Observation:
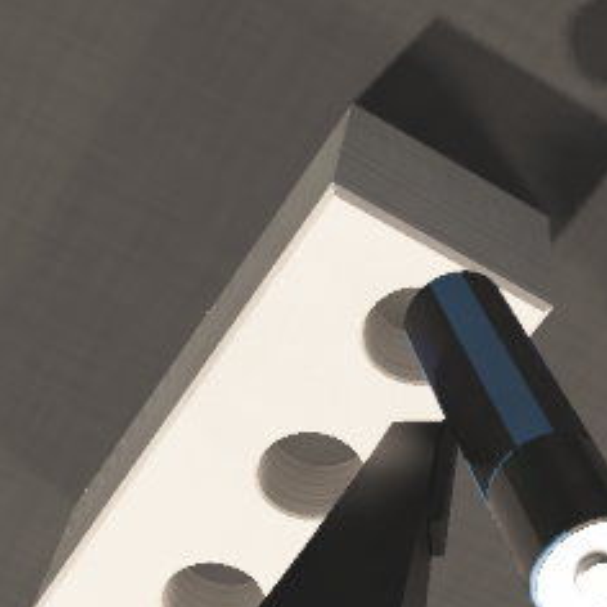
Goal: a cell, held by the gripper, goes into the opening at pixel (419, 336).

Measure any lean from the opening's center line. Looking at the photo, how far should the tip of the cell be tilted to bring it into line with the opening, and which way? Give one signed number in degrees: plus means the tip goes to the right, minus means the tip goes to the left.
19°
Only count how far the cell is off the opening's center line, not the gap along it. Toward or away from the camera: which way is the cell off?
Toward the camera
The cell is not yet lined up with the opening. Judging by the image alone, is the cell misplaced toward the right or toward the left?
Toward the right
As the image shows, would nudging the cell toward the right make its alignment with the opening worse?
Yes
